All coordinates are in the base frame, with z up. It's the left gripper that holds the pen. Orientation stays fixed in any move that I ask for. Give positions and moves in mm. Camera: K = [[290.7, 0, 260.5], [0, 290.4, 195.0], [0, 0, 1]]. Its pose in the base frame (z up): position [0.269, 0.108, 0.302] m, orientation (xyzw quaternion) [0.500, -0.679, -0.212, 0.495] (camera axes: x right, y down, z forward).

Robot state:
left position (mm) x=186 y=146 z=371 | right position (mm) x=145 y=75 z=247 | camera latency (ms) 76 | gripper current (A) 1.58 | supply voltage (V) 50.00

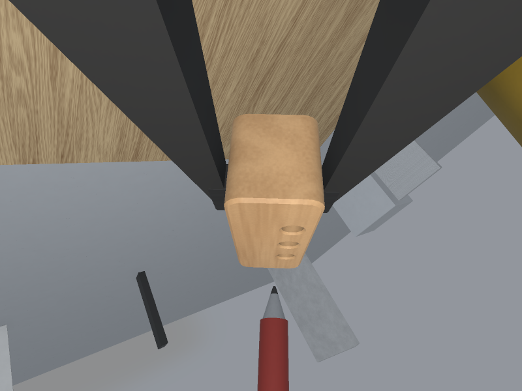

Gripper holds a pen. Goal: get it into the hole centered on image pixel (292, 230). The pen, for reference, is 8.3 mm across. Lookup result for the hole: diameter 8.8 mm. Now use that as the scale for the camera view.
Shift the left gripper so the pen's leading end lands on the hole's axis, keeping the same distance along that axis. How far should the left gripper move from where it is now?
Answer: x=-13 y=-6 z=4

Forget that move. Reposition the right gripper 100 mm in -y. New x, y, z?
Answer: x=145 y=-25 z=247
